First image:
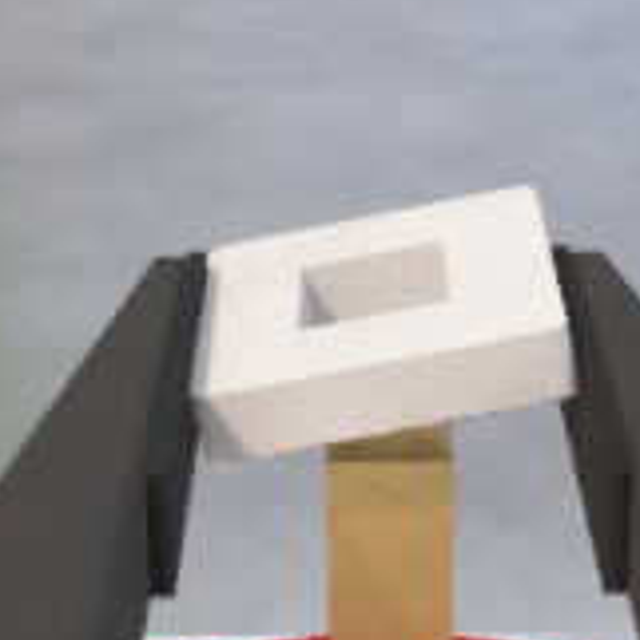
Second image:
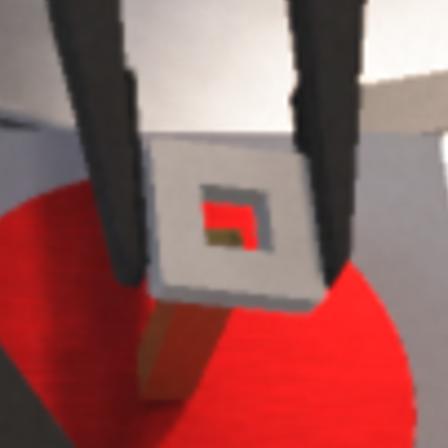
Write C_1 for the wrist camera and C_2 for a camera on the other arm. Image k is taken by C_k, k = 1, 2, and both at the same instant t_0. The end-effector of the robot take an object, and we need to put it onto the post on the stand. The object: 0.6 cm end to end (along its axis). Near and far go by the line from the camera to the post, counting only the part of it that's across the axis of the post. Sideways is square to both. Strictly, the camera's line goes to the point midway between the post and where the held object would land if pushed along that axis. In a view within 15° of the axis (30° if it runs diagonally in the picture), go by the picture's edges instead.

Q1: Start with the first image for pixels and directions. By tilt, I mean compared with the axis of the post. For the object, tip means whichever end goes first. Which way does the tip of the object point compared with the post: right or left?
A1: Right
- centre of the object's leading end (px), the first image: (388, 349)
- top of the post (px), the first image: (388, 414)
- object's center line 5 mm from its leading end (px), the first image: (375, 296)
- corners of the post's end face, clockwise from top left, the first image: (343, 394), (431, 393), (435, 435), (343, 437)
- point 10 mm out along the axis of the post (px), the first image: (388, 307)
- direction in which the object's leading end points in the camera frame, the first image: [0.22, 0.90, 0.38]
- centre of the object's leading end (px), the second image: (223, 234)
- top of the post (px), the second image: (216, 248)
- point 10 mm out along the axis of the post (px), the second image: (227, 221)
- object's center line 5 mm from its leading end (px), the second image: (234, 220)
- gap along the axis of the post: 6.0 mm
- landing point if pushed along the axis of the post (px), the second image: (216, 250)
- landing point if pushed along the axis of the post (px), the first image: (388, 413)
